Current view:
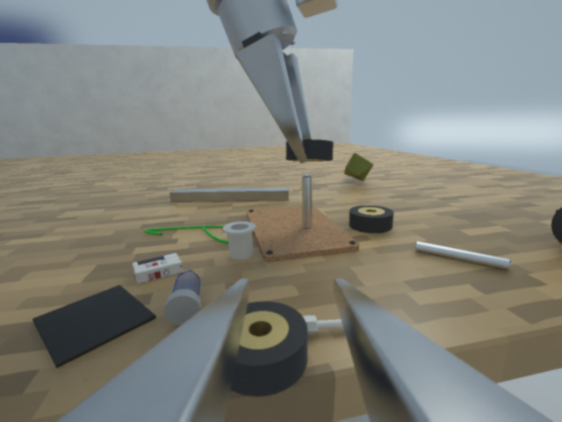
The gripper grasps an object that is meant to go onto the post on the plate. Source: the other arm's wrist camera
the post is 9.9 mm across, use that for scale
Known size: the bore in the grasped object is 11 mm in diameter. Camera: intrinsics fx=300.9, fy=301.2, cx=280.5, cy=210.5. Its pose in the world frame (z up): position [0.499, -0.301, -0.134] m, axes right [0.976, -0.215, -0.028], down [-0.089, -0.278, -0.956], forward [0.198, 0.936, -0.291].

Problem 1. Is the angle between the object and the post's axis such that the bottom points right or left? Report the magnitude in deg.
left, 2 degrees

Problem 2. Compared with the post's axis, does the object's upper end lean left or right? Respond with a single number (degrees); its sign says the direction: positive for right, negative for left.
2

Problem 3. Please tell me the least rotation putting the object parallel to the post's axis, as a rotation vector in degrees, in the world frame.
[10, -5, 0]

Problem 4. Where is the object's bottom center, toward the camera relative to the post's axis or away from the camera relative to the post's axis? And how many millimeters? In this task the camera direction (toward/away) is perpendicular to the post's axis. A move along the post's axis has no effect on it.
Unclear from this view: somewhere between 11 mm toward and 11 mm away. A closer look or another angle would help.

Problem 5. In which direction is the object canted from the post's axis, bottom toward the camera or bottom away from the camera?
toward

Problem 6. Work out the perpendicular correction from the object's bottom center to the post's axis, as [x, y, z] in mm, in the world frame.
[-2.3, -0.7, 0.0]

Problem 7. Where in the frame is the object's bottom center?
(309, 160)

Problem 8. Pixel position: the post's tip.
(307, 174)

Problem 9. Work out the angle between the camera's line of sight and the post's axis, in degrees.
80 degrees

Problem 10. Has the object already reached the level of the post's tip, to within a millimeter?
no

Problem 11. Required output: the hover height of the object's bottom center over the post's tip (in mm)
13 mm

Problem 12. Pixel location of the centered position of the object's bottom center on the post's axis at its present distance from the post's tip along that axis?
(307, 160)

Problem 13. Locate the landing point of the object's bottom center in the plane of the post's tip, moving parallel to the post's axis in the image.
(309, 174)

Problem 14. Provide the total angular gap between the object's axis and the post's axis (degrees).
11 degrees
